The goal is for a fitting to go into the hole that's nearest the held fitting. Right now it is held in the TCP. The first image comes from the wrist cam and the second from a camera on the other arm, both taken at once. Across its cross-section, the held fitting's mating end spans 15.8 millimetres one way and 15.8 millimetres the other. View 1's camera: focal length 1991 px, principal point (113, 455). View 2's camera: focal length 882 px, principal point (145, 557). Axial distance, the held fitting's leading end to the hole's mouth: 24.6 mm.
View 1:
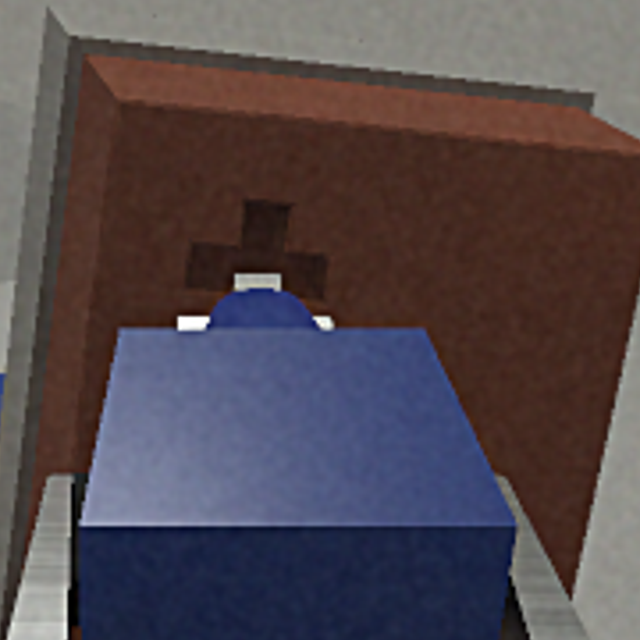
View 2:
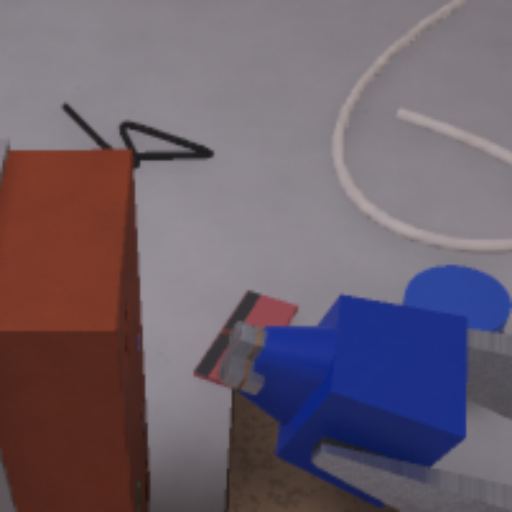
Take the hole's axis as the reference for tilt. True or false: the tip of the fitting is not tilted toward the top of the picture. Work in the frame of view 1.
False
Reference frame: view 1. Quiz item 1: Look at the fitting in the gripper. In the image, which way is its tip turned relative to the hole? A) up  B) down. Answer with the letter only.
A
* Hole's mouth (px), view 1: (258, 274)
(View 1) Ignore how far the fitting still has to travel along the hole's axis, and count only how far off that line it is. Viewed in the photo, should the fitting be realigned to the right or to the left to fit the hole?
Right
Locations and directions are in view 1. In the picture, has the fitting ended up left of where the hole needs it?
Yes
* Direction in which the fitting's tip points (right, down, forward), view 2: [-0.95, -0.27, -0.19]
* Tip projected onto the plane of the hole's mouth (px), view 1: (211, 271)
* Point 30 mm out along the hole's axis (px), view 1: (317, 350)
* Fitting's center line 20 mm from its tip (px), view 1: (264, 454)
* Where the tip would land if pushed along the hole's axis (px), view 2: (125, 351)
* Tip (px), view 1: (253, 332)
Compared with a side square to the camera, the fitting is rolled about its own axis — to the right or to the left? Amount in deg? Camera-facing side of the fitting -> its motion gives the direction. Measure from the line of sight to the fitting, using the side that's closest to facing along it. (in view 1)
7° right
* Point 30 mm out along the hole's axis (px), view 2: (252, 334)
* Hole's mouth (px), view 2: (127, 334)
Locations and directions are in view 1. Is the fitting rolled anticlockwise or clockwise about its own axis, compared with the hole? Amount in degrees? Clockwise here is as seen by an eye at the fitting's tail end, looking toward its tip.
9° anticlockwise
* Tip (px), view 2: (229, 351)
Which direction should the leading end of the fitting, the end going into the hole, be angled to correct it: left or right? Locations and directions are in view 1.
left
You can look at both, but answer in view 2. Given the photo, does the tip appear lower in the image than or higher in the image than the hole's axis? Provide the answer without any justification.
Lower
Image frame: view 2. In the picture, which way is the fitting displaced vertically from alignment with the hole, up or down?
Down
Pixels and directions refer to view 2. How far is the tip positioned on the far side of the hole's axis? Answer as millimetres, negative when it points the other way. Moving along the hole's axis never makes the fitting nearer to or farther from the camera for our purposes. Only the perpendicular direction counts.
-4.0
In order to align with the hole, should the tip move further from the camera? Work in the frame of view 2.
Yes
